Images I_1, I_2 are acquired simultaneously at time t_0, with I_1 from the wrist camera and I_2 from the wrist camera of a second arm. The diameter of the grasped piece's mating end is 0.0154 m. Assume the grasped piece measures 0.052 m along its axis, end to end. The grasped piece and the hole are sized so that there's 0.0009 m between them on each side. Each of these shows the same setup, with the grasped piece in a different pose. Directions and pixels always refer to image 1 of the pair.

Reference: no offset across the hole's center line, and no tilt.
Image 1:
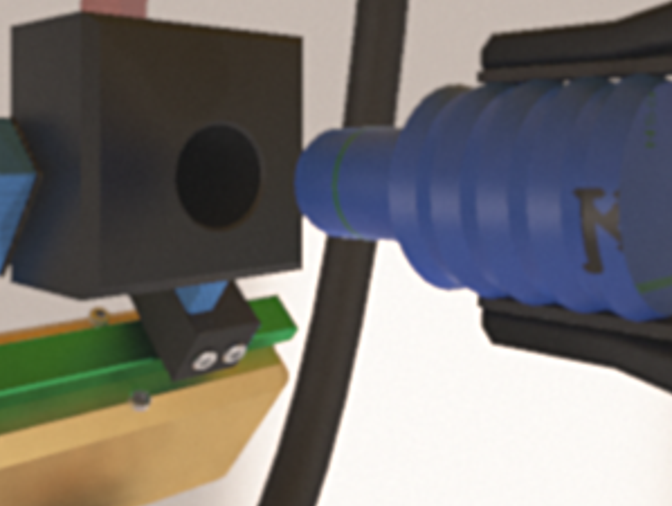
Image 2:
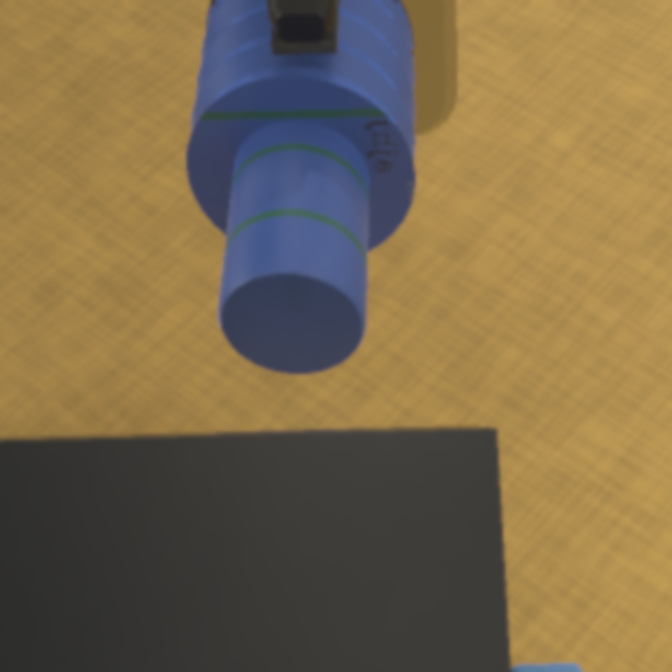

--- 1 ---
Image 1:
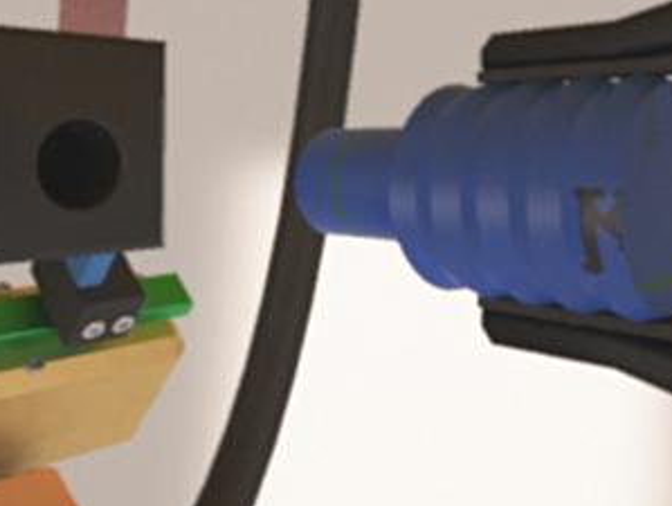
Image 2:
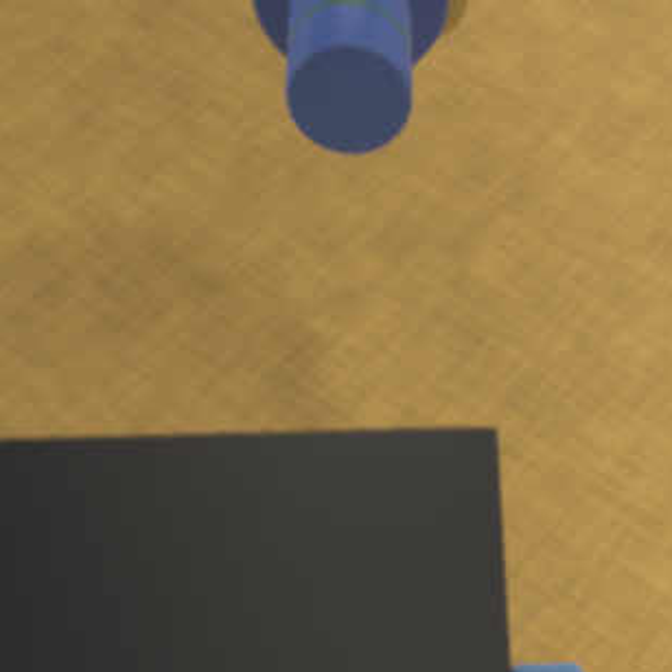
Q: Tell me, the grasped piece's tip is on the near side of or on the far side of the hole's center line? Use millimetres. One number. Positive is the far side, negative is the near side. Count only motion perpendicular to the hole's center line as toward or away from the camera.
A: 5
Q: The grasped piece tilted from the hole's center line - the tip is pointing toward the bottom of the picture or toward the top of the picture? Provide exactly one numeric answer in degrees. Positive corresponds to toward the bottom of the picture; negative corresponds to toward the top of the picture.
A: 1
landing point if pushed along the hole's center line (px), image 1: [106, 165]

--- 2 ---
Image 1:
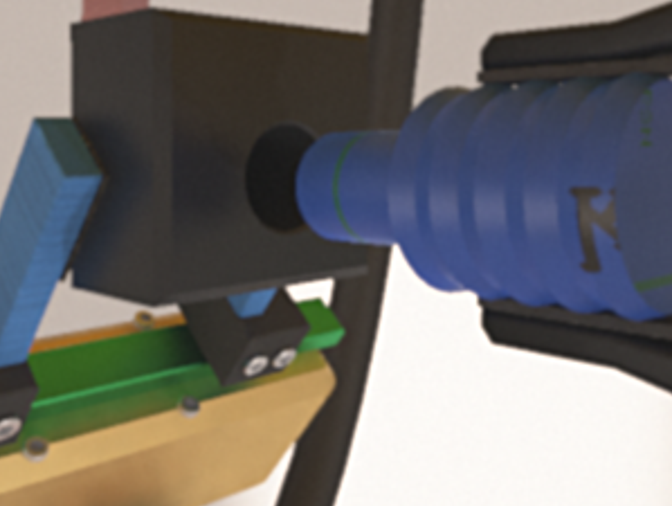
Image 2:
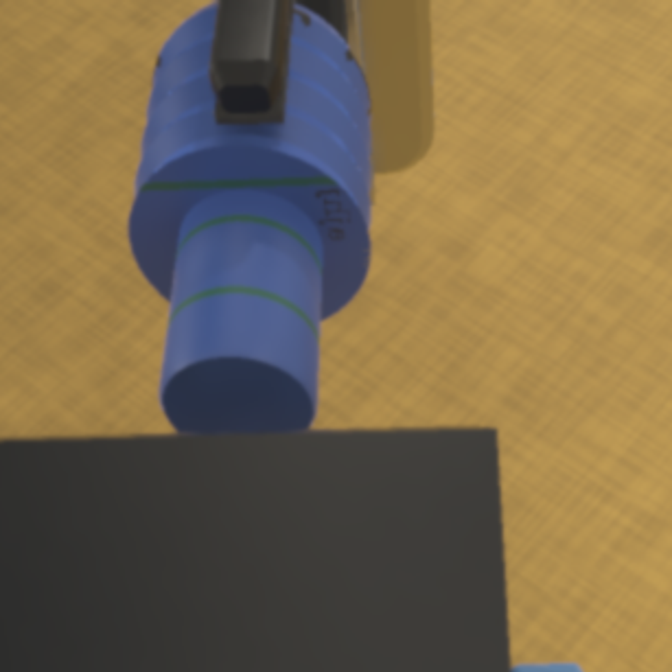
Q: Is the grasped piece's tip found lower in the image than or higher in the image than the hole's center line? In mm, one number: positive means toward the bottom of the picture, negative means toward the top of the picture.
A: 1
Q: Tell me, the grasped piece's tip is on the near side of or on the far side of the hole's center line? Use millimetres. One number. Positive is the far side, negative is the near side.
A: -5
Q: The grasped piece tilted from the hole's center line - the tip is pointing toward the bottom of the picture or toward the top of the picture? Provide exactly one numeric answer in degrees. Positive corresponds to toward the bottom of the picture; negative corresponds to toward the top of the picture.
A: 1
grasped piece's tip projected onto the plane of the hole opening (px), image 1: [267, 182]
